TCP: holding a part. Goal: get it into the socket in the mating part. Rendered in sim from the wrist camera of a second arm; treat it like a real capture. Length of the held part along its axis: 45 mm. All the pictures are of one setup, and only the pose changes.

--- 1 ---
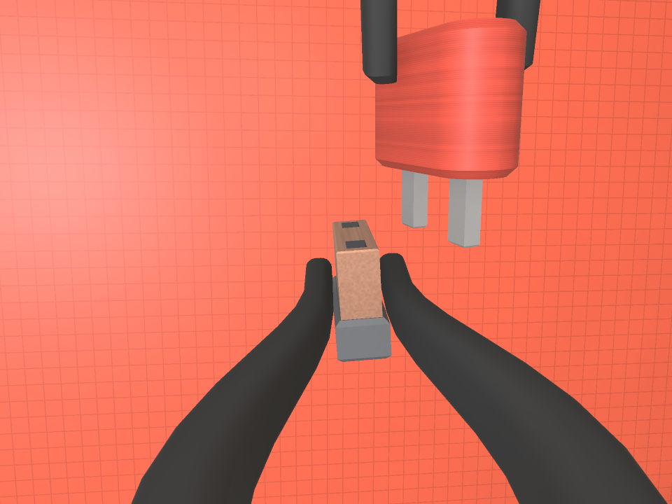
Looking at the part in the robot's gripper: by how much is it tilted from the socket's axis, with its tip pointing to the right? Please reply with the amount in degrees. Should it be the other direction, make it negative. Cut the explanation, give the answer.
-3
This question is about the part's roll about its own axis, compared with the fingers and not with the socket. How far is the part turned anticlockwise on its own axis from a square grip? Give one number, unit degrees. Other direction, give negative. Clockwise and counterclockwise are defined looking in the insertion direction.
19
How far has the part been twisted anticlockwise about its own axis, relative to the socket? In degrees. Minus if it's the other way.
19
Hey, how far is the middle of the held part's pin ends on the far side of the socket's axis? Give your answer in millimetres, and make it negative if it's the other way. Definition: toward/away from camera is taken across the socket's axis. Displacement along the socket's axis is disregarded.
-6.7
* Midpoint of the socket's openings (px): (352, 233)

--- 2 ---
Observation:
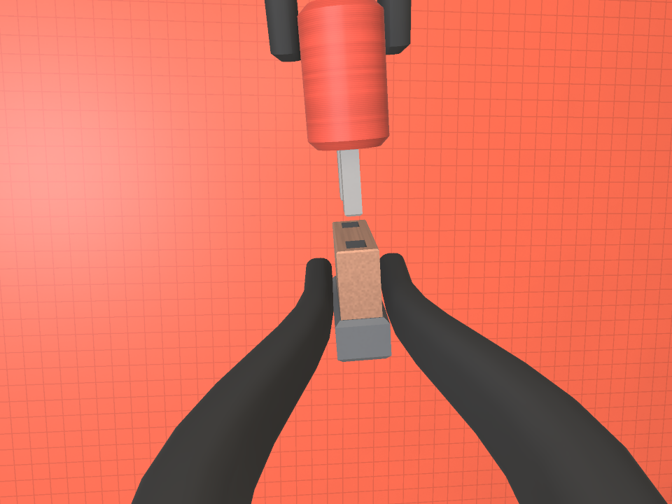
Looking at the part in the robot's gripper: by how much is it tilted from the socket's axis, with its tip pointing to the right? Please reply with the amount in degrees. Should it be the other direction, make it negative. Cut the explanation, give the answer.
0
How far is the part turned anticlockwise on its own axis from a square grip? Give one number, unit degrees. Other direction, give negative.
0
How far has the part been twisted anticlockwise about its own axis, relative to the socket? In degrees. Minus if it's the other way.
0
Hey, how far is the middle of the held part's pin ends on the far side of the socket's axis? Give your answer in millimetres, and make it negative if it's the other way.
0.3
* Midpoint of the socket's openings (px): (352, 233)

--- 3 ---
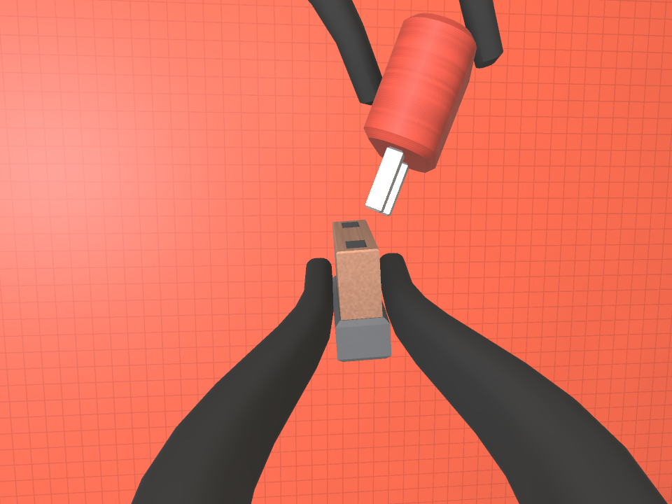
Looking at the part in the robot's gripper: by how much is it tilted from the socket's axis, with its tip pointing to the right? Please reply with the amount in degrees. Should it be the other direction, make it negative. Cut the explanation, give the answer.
-24
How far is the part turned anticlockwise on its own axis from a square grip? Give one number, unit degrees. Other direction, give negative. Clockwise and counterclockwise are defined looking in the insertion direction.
9
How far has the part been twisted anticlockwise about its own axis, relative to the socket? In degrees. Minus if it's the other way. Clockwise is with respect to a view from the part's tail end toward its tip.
-15
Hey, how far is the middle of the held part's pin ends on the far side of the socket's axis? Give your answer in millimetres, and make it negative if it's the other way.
5.9
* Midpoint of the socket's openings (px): (352, 233)

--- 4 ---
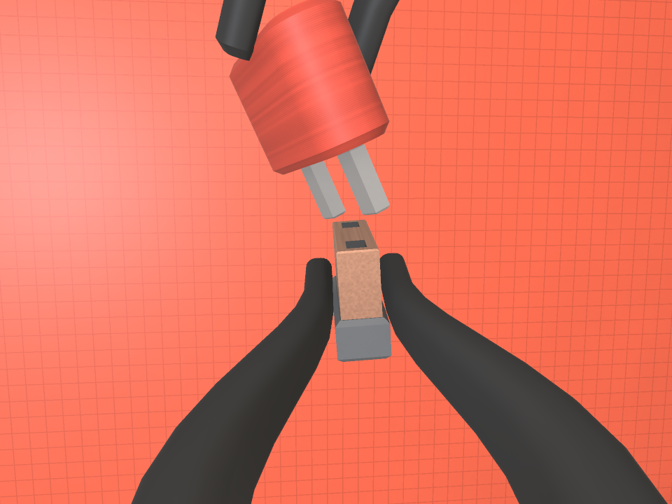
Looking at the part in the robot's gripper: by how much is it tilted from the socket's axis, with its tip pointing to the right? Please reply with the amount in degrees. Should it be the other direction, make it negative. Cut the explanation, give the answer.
20
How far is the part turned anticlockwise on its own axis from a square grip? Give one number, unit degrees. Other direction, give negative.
-6
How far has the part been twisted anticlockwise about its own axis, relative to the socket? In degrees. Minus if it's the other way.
27
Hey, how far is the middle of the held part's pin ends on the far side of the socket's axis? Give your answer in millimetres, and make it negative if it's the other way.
-4.2
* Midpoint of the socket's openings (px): (352, 233)

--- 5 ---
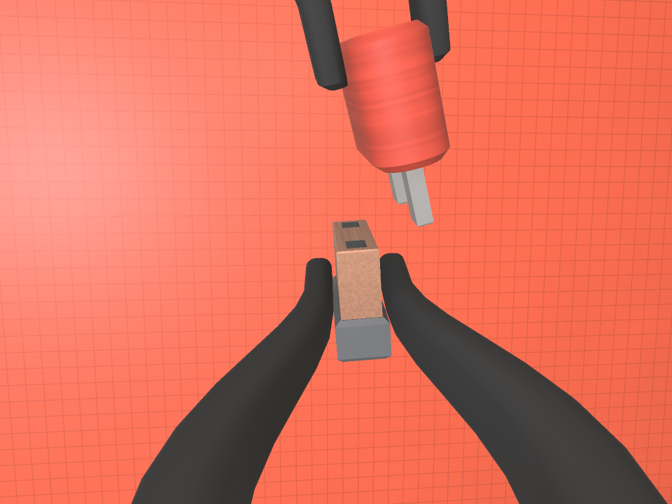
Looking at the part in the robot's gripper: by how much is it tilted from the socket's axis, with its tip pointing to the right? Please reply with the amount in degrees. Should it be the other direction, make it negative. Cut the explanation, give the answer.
10
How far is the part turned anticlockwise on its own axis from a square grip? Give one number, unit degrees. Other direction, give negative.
0
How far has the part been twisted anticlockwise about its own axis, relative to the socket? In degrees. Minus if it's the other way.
3
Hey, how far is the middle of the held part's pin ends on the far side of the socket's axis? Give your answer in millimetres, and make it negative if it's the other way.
6.9
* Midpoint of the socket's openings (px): (352, 233)

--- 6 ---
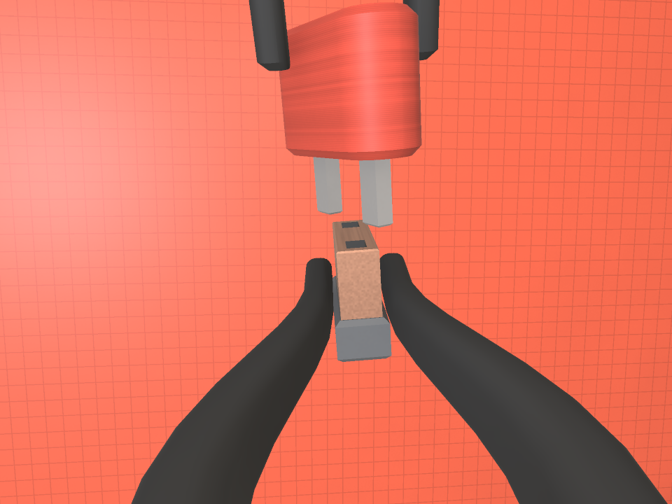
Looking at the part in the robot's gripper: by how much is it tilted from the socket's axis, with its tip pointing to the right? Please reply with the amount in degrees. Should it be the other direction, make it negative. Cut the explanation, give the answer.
0
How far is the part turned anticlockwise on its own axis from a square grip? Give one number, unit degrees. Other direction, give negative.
29
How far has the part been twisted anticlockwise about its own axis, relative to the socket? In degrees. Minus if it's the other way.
28
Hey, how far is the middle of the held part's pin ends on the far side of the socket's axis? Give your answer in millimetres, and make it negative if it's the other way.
-4.6
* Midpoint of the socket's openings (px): (352, 233)

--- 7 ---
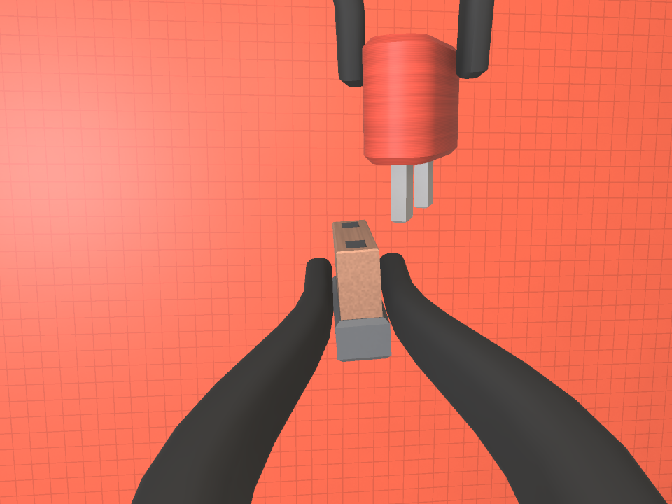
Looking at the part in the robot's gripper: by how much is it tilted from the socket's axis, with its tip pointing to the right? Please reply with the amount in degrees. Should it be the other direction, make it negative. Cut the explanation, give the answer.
-2
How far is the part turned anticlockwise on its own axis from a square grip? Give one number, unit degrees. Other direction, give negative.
-25
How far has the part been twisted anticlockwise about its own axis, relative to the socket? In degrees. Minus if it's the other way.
-26
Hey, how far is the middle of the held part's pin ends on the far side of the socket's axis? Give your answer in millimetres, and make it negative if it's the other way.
16.1
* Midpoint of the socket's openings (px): (352, 233)

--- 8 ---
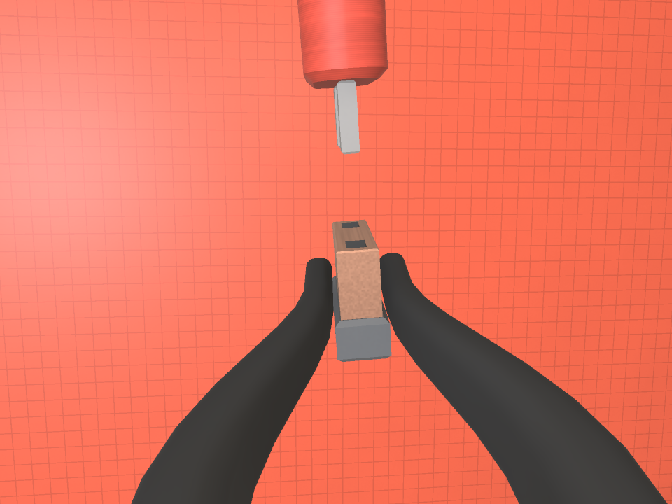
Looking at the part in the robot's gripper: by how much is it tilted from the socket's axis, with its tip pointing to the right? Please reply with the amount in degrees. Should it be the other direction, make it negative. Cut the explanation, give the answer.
0
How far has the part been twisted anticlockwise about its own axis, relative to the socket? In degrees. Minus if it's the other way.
0
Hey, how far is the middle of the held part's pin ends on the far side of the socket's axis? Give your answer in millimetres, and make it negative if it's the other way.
0.0
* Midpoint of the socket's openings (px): (352, 233)
